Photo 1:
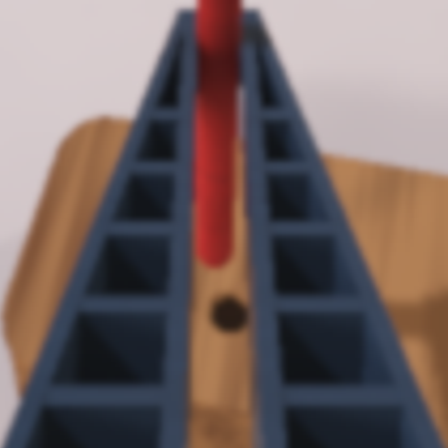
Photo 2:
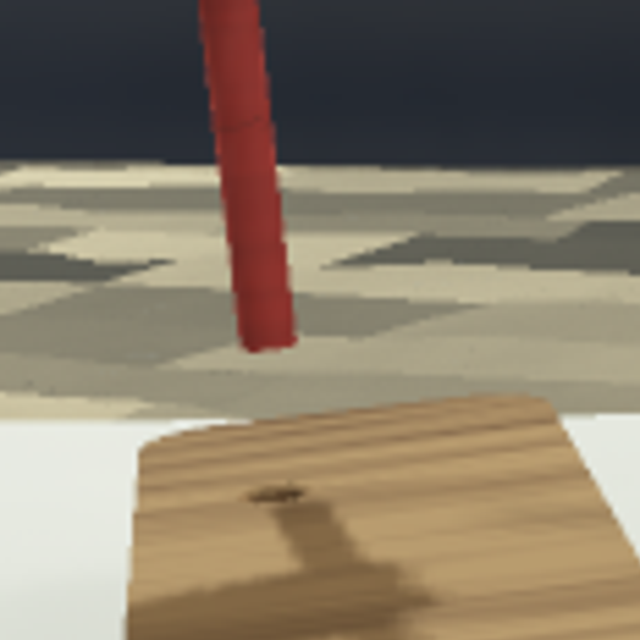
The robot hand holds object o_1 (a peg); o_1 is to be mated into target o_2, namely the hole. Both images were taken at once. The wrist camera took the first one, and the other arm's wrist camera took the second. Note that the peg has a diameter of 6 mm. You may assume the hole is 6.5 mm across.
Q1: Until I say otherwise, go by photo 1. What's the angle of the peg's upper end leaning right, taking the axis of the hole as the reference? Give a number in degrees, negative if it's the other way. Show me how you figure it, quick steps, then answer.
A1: Tip at x=215, y=250
50 mm back along its center line: x=219, y=44
If it were straight, that would be at x=215, y=43
The difference has a component of 3.5 px right
At about 7.35 px/mm, that's 3.5 / 7.35 = 0.5 mm
Its upper end leans asin(0.5 / 50) = 1° that way, so its tip points left
So: 1
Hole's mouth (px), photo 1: x=230, y=311
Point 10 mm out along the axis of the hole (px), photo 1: x=230, y=278
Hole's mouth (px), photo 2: x=275, y=493
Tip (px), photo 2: x=268, y=345
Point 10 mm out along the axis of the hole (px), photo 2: x=264, y=400
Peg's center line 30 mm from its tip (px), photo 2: x=234, y=59
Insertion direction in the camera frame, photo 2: [0.08, 0.97, 0.24]
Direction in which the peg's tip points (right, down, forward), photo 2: [0.08, 0.97, 0.25]
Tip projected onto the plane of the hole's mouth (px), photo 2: x=285, y=486
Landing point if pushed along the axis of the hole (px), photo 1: x=215, y=302

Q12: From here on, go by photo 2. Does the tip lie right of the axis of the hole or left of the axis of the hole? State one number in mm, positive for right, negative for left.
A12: 1.1
